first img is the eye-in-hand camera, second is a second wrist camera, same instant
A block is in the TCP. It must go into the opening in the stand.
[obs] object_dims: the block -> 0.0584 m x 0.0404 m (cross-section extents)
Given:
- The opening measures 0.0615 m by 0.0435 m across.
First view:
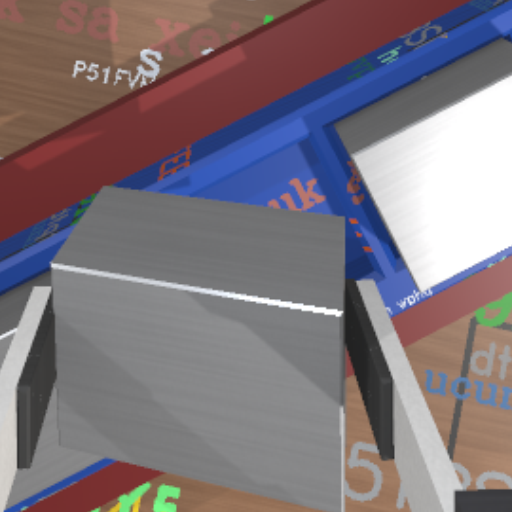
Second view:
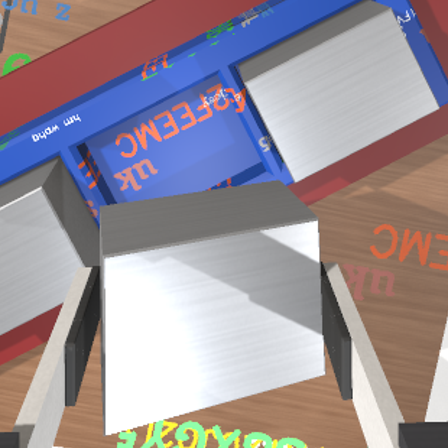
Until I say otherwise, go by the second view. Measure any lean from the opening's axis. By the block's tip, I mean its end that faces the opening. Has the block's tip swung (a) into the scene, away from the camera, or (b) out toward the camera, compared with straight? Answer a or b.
a
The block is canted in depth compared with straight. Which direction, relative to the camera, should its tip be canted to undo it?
Toward the camera
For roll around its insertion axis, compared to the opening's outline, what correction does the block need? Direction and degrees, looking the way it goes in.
Counterclockwise 26°
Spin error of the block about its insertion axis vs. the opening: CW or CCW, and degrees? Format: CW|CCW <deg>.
CW 26
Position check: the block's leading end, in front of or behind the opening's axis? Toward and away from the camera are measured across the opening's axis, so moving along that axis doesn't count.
behind
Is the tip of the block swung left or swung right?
It's swung left.
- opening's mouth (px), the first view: (250, 255)
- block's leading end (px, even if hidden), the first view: (220, 279)
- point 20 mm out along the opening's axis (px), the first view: (254, 301)
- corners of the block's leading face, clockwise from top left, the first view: (106, 186), (342, 217), (344, 379), (112, 335)
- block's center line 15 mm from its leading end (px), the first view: (205, 331)
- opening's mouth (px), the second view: (172, 161)
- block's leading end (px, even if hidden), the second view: (195, 258)
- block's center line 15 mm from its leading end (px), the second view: (207, 288)
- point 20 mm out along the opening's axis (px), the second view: (168, 190)
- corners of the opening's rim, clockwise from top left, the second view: (74, 148), (217, 76), (267, 174), (126, 246)
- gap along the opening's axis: 33.8 mm
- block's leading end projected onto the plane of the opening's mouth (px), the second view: (195, 196)
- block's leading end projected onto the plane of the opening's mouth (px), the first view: (219, 206)
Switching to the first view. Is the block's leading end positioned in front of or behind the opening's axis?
in front
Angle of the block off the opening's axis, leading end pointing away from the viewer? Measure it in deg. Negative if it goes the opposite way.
-6
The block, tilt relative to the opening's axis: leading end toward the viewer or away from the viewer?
toward
